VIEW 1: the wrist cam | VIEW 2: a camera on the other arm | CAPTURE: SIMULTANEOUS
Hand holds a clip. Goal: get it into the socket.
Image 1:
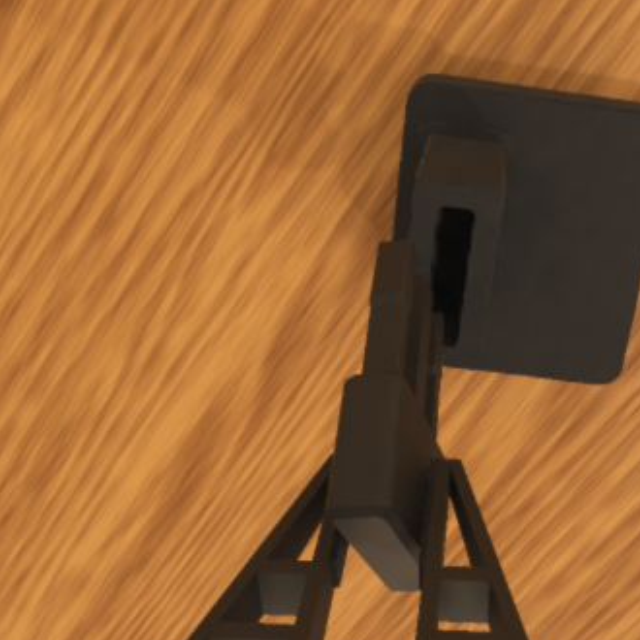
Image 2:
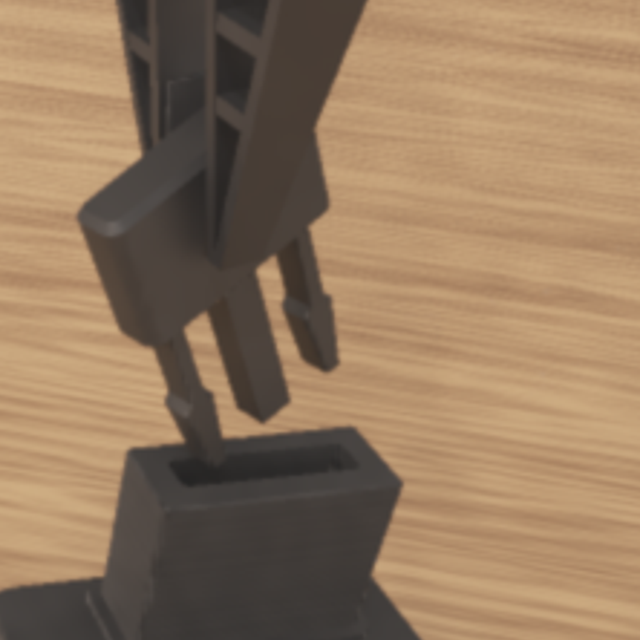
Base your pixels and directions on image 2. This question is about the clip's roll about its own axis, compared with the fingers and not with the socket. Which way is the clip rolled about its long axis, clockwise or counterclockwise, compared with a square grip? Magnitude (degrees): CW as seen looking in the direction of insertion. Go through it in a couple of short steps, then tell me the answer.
Across its tip, its midline runs from (201, 459) to (327, 355)
Square in the fingers, that would run from (191, 451) to (338, 363)
So it's rolled about 12° counterclockwise
Final answer: 12° counterclockwise
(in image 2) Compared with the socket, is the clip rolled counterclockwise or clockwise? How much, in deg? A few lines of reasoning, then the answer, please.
Across its tip, its midline runs from (201, 459) to (327, 355)
Matched to the socket, that would run from (187, 446) to (342, 368)
So it's rolled about 17° counterclockwise
Final answer: 17° counterclockwise
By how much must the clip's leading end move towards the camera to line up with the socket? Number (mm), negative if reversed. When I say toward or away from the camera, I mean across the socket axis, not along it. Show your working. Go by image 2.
Image 2: tip at (264, 407), socket at (264, 464)
Image 1: tip at (413, 283), socket at (447, 278)
Let g be the gap along the axis, d the offset away from image 2's camera, and s the offset to the right in image 2
s ≈ -1.9 mm
In image 2 it looks 7.4 mm out along the axis: 0.85 g + 0.53 d = 7.4
In image 1 it looks -5.4 mm across the axis (right is positive): -0.86 d + 0.51 s = -5.4
Solving: g = 5.5 mm, d = 5.2 mm
Final answer: 5.2
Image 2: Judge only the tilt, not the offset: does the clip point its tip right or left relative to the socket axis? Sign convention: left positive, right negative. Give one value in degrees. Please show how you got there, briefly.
Tip at (264, 407)
30 mm back along its center line: (213, 232)
If it were straight, that would be at (319, 190)
The difference has a component of 90.8 px left
At about 8.55 px/mm, that's 90.8 / 8.55 = 10.6 mm
Its back end leans asin(10.6 / 30) = 21° that way, so its tip points right
Final answer: -21
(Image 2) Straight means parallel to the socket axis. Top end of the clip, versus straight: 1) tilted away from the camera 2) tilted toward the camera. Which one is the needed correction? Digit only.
1
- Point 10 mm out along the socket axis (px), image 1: (443, 307)
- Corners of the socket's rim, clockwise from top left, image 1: (438, 205), (476, 210), (456, 347), (421, 343)
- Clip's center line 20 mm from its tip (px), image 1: (402, 395)
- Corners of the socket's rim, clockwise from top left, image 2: (165, 461), (341, 443), (362, 468), (183, 487)
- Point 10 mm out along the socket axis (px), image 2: (281, 399)
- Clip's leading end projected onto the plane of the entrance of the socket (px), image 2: (255, 442)
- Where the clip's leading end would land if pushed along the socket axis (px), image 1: (417, 268)
